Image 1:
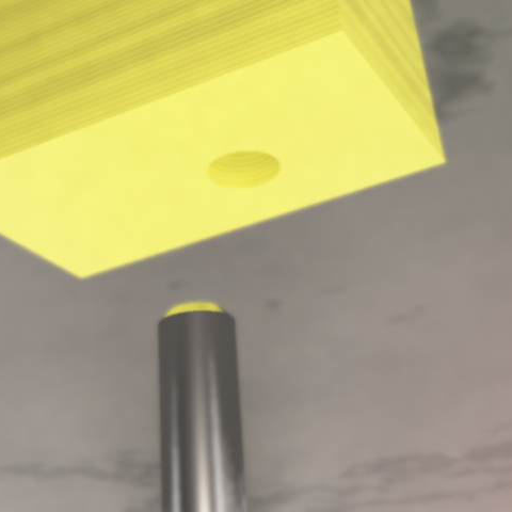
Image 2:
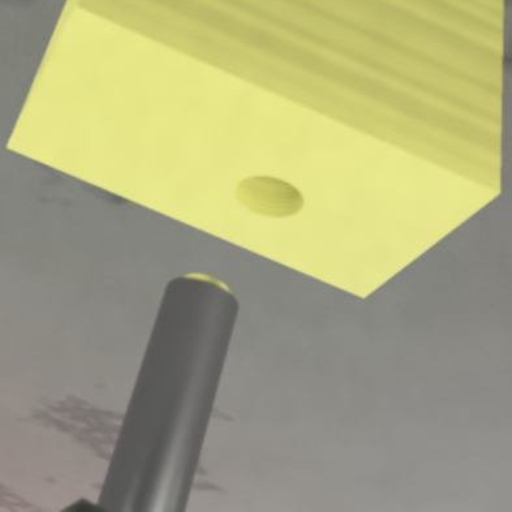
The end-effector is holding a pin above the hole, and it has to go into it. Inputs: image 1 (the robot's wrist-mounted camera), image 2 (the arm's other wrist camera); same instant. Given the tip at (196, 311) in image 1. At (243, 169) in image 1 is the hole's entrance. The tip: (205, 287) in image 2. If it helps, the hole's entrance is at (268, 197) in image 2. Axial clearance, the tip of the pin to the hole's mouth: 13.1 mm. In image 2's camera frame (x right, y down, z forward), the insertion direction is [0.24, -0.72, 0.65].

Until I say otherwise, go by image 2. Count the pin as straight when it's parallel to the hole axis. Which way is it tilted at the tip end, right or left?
right

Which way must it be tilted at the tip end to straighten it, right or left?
left

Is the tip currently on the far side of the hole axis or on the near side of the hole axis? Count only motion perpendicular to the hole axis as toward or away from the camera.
near side

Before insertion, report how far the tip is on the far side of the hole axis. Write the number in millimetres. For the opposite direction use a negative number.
-3.3

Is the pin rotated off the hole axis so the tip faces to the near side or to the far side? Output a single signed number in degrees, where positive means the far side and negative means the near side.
-1

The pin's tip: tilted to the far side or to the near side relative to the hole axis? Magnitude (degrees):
near side, 1°
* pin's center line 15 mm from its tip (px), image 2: (156, 453)
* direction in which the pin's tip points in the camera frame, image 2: [0.29, -0.72, 0.63]
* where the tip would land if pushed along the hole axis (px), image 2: (232, 168)
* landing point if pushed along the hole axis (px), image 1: (187, 177)
